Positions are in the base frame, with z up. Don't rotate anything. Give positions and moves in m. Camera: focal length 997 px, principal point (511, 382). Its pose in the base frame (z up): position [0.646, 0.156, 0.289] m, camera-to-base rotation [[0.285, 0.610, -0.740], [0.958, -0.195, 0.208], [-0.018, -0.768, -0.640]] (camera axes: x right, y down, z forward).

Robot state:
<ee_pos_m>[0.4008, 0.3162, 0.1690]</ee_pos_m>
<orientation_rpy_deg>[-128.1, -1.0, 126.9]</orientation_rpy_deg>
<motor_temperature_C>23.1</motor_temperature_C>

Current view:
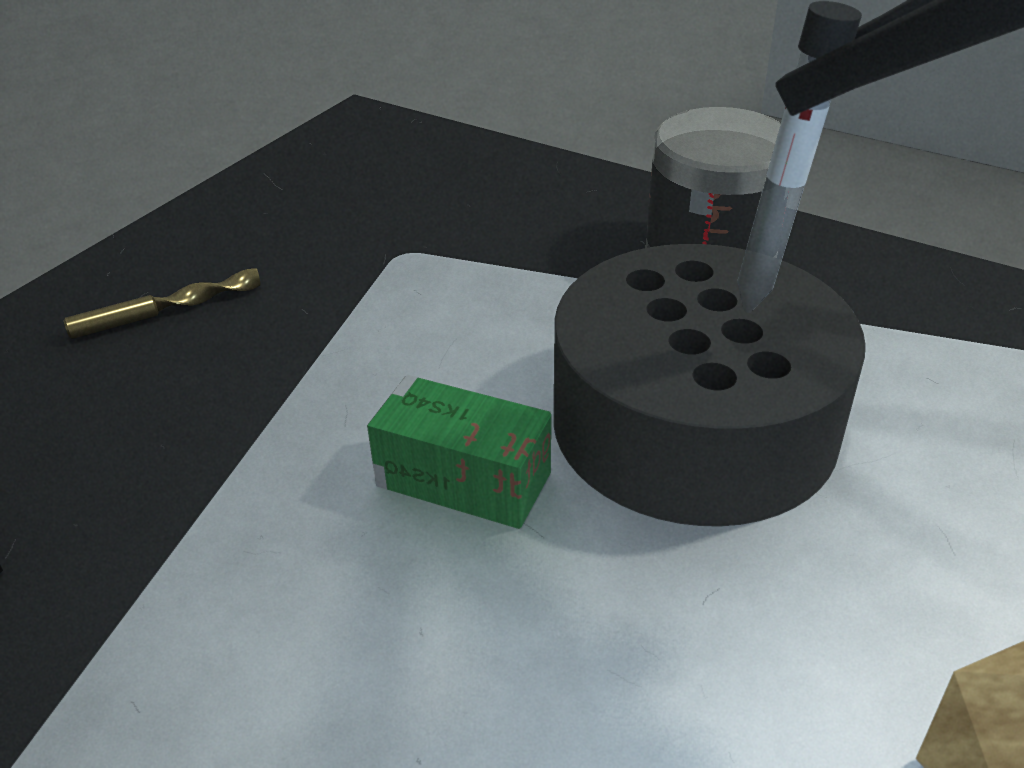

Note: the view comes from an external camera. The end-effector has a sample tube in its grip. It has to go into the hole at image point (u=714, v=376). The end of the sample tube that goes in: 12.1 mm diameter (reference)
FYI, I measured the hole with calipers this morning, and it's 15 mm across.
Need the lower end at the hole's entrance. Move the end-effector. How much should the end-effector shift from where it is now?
[0.0118, -0.0160, -0.0163]
